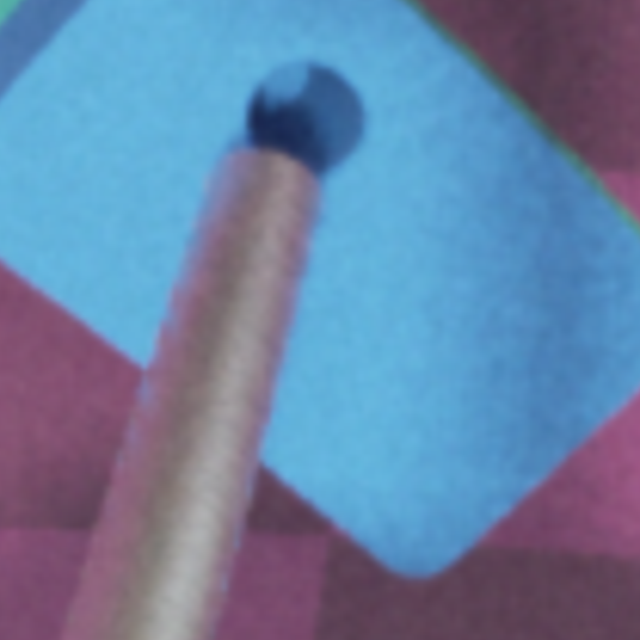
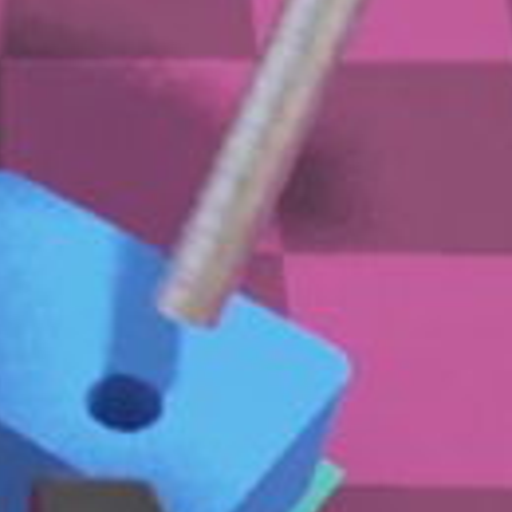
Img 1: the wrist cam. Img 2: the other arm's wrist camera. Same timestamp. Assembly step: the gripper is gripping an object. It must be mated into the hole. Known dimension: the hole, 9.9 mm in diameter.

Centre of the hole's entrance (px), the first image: [307, 121]
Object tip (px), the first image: [264, 195]
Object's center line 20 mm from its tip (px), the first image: [214, 373]
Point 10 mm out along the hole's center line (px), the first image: [335, 152]
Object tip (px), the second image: [184, 313]
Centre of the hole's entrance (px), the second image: [124, 400]
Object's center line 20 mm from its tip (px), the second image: [251, 164]
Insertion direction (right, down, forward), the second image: [-0.01, 0.64, 0.77]
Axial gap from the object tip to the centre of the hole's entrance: 13 mm
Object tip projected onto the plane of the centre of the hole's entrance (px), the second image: [168, 384]
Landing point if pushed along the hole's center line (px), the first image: [232, 151]

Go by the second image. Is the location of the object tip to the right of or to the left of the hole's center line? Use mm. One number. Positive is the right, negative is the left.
5

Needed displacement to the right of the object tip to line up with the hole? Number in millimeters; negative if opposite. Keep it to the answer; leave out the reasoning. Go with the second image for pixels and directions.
-5

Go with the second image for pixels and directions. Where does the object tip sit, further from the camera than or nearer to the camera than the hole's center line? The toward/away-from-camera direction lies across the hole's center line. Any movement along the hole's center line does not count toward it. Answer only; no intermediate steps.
Further

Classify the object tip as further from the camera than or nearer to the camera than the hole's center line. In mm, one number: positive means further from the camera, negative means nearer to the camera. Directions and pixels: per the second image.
4

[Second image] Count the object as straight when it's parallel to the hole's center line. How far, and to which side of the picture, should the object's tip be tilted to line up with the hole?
11.5° to the right

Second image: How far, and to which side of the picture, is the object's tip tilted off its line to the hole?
11.5° to the left

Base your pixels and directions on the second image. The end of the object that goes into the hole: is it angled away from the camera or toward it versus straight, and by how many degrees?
Toward the camera, 29.4°

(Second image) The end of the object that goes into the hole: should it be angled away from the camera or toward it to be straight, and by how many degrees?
Away from the camera, 29.4°

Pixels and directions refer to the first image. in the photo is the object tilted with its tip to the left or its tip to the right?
right

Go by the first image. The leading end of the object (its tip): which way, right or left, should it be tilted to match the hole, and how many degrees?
Left, 17.2°
